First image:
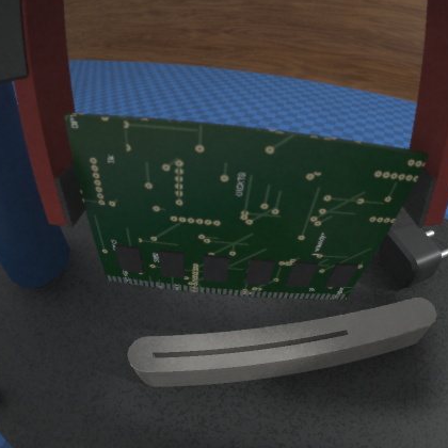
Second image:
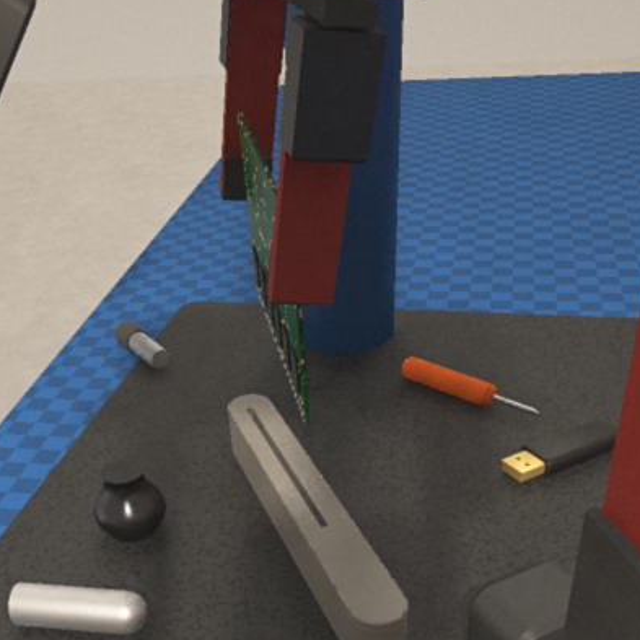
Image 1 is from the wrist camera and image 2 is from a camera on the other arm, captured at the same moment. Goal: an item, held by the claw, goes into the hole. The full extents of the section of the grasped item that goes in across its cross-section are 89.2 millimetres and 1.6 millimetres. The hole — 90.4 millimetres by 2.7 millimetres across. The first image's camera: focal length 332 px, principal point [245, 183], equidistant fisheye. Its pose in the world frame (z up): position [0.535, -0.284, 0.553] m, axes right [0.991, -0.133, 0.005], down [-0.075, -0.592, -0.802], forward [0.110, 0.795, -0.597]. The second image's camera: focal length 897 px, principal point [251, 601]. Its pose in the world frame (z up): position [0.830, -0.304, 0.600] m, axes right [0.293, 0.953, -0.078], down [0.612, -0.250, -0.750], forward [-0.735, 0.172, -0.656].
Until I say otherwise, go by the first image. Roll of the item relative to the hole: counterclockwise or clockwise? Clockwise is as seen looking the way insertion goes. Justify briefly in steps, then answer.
Across its leading end, its midline runs from [113, 280] to [339, 297]
Matched to the hole, that would run from [110, 293] to [336, 285]
So it's rolled about 8° clockwise
Answer: Clockwise
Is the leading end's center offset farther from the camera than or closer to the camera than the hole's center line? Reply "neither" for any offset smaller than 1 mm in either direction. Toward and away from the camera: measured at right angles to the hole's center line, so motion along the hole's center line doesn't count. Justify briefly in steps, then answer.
The first image: leading end at [228, 293], hole at [252, 348]
The second image: leading end at [281, 352], hole at [283, 461]
Let g be the gap along the axis, d the offset away from the first image's camera, and s the offset to the right in the first image
s ≈ -9.6 mm
In the first image it looks 19.3 mm out along the axis: 0.42 g + 0.9 d + 0.07 s = 19.3
In the second image it looks 39.0 mm out along the axis: 0.84 g + 0.09 d - 0.53 s = 39.0
Solving: g = 40.0 mm, d = 3.5 mm
Answer: Farther
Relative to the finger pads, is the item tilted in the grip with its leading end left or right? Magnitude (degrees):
7 deg left
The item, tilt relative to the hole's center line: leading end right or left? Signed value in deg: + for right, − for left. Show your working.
Leading end at [228, 293]
50 mm back along its center line: [245, 188]
If it were straight, that would be at [222, 180]
The difference has a component of 23.3 px right
At about 3.95 px/mm, that's 23.3 / 3.95 = 5.9 mm
Its back end leans asin(5.9 / 50) = 7° that way, so its leading end points left
Answer: -7
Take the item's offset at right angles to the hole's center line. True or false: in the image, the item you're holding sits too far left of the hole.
True
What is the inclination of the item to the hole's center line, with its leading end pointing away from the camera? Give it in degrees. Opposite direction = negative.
3
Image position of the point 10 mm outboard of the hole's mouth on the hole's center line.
[253, 338]
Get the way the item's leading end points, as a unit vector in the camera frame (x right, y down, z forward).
[-0.12, 0.77, 0.63]
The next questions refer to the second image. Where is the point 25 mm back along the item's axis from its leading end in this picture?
[275, 289]
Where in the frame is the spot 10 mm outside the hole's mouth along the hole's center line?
[281, 439]
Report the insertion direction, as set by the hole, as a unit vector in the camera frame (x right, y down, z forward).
[0.08, 0.75, 0.66]
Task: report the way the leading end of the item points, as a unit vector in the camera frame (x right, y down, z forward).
[0.11, 0.66, 0.74]
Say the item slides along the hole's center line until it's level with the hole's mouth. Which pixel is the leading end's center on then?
[287, 447]
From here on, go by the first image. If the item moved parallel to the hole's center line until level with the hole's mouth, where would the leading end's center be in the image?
[231, 341]
